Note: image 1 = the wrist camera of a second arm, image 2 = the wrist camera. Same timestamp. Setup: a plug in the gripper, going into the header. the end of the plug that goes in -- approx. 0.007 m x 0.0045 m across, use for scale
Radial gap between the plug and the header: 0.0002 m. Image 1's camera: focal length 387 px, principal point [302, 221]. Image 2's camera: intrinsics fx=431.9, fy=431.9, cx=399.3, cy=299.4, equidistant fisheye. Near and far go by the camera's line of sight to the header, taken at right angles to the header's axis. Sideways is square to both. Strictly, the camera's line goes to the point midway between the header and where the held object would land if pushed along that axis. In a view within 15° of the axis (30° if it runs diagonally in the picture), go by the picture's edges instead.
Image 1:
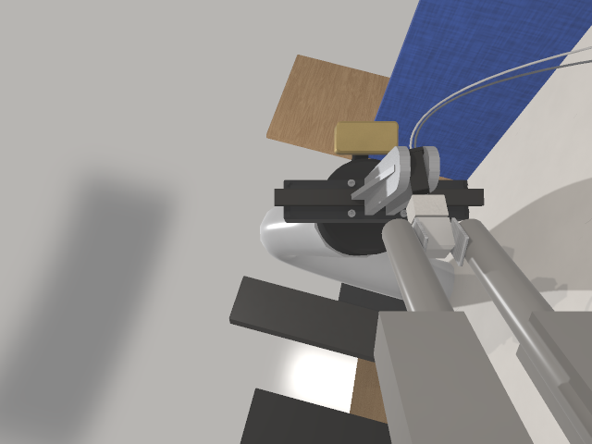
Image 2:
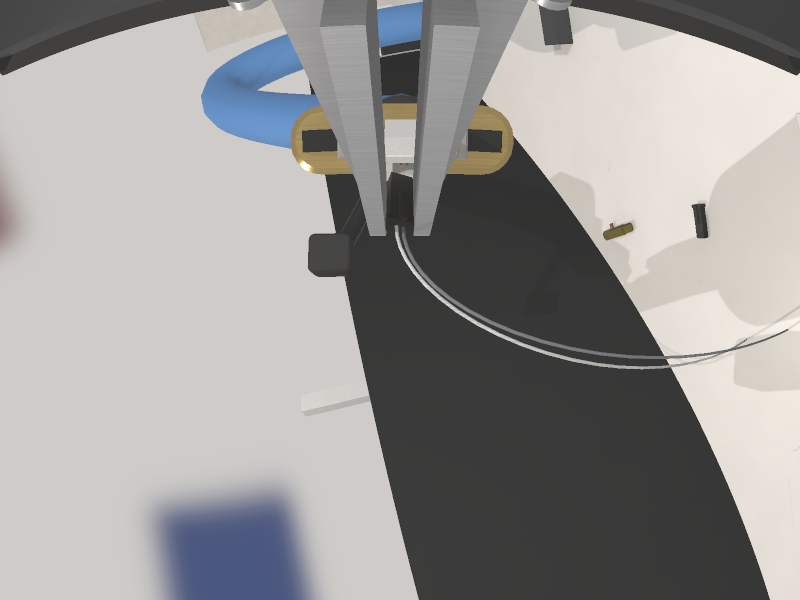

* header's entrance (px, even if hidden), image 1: [424, 201]
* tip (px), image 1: [421, 192]
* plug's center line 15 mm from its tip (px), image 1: [415, 164]
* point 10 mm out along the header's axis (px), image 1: [420, 181]
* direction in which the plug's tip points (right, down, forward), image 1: [0.00, 0.86, -0.50]
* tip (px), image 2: [399, 179]
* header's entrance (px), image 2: [404, 169]
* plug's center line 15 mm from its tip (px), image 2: [399, 210]
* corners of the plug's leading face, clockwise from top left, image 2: [391, 171], [412, 176], [407, 187], [387, 181]
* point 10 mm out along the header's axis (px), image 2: [404, 188]
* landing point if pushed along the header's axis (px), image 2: [399, 173]
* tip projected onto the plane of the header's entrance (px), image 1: [422, 199]
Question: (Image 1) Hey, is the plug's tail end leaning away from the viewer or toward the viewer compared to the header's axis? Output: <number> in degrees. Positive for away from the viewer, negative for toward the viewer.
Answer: 0
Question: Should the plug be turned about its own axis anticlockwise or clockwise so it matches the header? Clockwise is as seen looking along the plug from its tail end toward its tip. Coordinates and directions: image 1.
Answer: anticlockwise
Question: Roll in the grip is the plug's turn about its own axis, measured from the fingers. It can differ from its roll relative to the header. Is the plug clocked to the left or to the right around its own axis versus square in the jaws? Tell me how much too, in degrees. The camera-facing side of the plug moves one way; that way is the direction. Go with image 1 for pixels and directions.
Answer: left, 19°
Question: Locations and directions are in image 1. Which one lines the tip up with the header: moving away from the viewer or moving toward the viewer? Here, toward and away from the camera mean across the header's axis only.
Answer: away
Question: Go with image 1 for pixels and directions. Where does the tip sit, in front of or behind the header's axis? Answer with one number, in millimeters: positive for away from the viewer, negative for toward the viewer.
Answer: -2.0
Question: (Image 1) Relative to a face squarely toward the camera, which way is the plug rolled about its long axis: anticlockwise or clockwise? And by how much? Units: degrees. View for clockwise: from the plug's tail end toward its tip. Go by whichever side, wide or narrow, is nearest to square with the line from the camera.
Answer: anticlockwise, 1°
